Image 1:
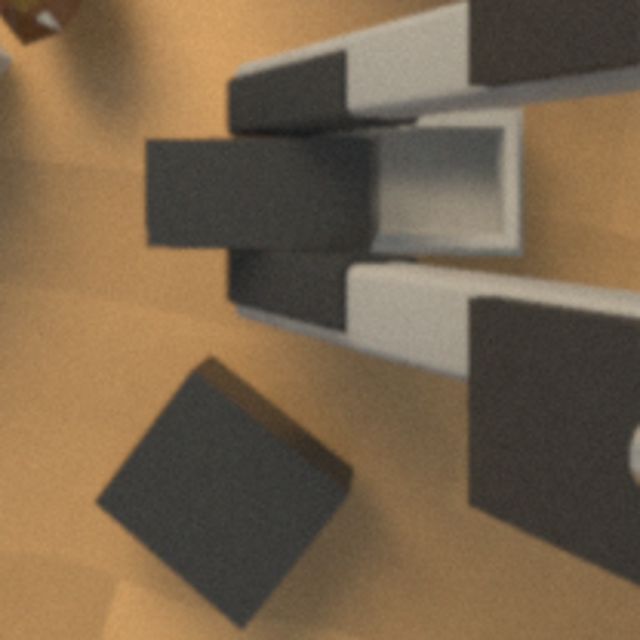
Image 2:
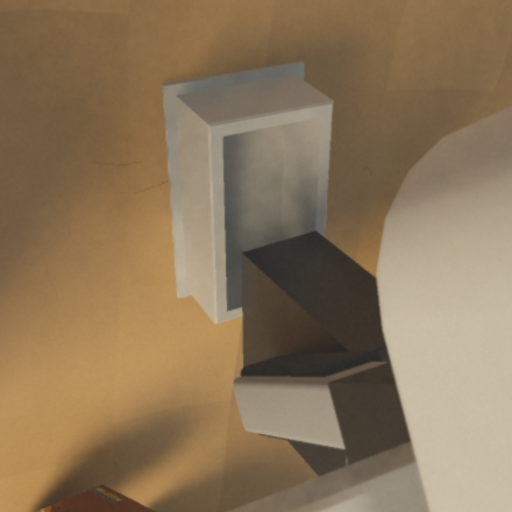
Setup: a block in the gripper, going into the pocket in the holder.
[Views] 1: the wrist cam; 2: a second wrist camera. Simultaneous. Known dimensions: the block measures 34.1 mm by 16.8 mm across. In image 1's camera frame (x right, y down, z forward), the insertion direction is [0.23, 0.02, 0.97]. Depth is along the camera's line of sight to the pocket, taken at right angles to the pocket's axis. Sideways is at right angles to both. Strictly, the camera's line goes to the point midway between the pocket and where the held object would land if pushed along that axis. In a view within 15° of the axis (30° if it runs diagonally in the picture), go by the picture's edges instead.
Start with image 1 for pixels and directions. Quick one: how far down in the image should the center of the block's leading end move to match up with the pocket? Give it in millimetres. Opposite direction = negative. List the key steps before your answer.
Leading end at (287, 181), pocket at (399, 180)
Gap along the axis ≈ 2.7 mm
Pushed straight in, it lands at (289, 181)
Its miss has a component of 0.9 px down in the image
Scale that way ≈ 5.31 px/mm
Offset = 0.9 / 5.31 = 0.2 mm
So: -0.2

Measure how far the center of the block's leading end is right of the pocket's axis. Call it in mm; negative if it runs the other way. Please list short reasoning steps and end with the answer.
Leading end at (287, 181), pocket at (399, 180)
Gap along the axis ≈ 2.7 mm
Pushed straight in, it lands at (289, 181)
Its miss has a component of 109.8 px left
Scale that way ≈ 5.36 px/mm
Offset = 109.8 / 5.36 = 20.5 mm
So: -20.5

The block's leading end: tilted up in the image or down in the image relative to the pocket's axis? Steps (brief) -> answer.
Leading end at (287, 181)
30 mm back along its center line: (262, 191)
If it were straight, that would be at (261, 179)
The difference has a component of 11.4 px down in the image
At about 6.36 px/mm, that's 11.4 / 6.36 = 1.8 mm
Its tail end leans asin(1.8 / 30) = 3° that way, so its leading end points up in the image
So: Up
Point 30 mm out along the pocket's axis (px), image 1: (394, 178)
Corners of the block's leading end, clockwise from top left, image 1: (198, 137), (380, 135), (380, 227), (199, 225)
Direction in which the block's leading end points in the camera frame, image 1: [0.23, -0.04, 0.97]
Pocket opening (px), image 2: (271, 219)
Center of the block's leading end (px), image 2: (277, 313)
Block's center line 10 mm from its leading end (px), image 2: (303, 338)
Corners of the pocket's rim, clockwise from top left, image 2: (222, 136), (321, 117), (312, 287), (226, 311)
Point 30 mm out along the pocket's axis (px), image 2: (354, 298)
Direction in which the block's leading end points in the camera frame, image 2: [-0.52, -0.54, 0.67]
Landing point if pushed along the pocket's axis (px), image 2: (271, 306)
